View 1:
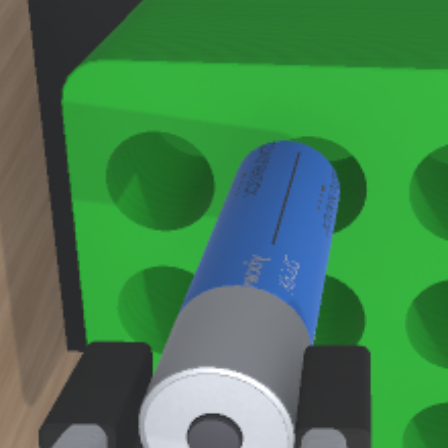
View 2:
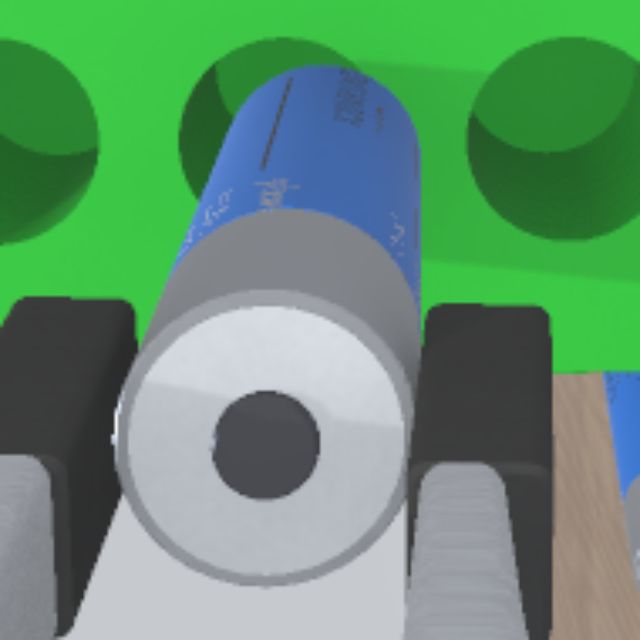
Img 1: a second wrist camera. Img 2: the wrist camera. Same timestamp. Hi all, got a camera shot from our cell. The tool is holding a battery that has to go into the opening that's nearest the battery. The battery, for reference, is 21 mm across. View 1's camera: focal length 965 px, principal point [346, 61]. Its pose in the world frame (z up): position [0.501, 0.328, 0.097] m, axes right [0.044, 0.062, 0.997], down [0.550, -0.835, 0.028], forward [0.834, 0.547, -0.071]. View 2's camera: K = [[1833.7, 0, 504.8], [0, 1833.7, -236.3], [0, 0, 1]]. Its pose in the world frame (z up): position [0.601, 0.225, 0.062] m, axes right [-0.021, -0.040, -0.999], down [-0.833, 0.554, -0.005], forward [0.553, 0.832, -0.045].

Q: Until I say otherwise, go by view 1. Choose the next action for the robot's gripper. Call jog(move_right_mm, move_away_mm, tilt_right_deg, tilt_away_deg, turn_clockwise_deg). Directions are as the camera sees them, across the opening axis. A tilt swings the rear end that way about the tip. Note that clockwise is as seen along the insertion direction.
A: jog(4.6, 0.3, 0, 0, 0)
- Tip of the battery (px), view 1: [287, 188]
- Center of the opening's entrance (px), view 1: [311, 187]
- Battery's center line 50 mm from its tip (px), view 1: [242, 341]
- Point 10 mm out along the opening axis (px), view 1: [305, 211]
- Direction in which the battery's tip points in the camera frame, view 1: [0.08, -0.34, 0.94]
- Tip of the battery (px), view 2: [322, 161]
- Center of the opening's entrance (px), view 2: [283, 140]
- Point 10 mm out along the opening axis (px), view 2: [276, 166]
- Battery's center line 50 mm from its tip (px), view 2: [288, 333]
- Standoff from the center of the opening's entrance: 3.2 mm
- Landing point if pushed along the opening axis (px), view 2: [324, 153]
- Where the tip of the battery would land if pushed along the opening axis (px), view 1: [289, 180]
